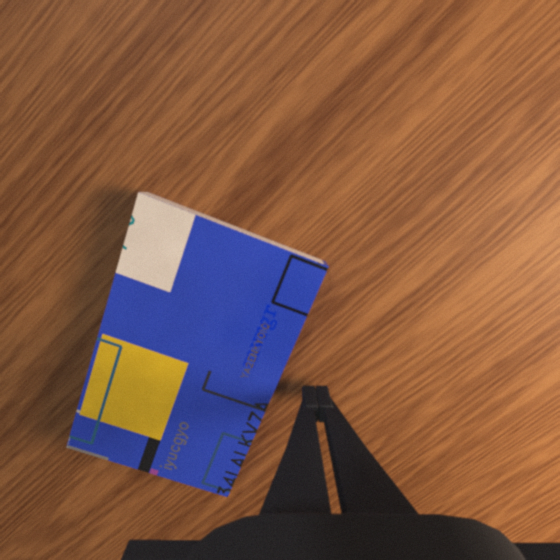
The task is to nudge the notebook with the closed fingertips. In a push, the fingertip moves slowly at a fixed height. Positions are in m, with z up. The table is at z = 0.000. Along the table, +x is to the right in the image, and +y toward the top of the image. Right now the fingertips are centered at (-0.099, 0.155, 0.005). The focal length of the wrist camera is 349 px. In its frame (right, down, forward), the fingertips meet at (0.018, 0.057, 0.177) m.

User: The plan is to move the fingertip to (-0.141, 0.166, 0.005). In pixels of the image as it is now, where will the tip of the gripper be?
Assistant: (230, 373)

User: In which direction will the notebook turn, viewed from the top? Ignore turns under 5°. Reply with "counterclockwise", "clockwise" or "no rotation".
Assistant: no rotation
